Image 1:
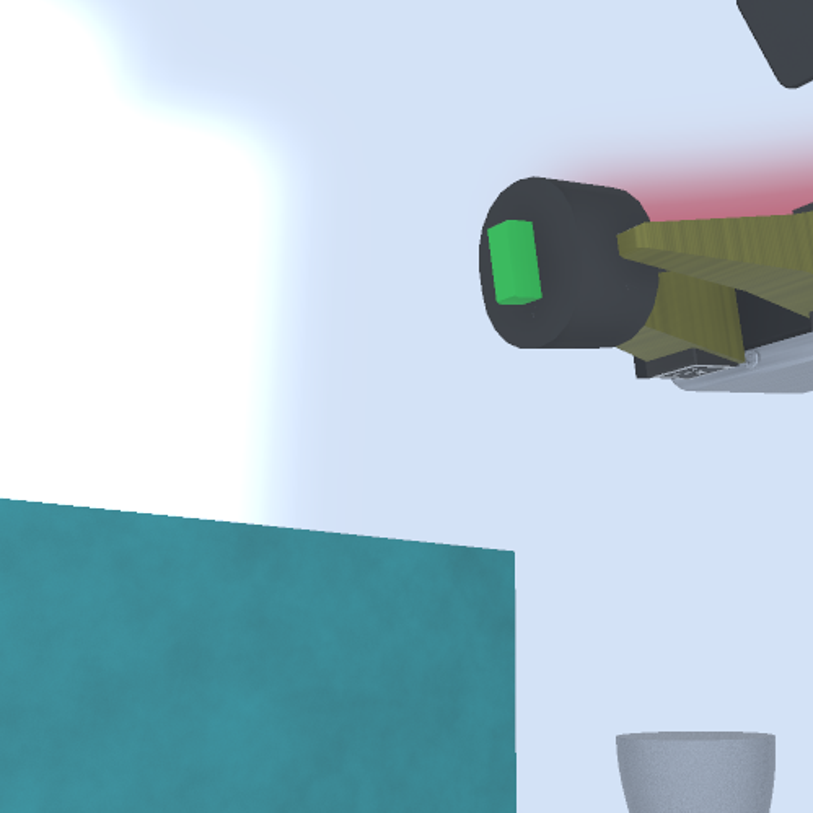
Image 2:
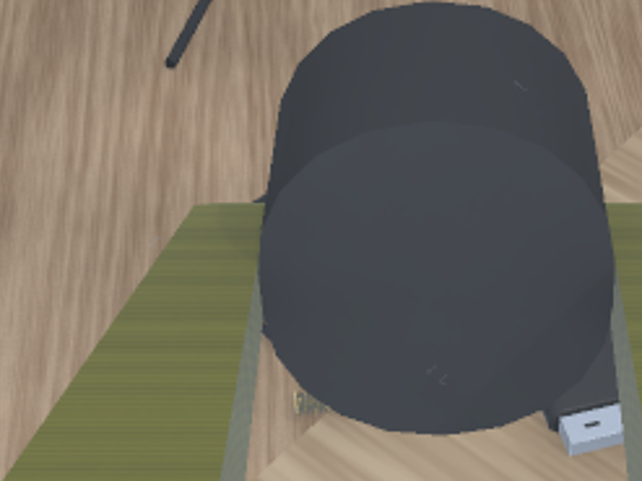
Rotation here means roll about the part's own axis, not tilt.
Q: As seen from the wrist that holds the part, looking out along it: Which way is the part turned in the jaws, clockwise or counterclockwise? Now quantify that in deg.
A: Counterclockwise, 2°
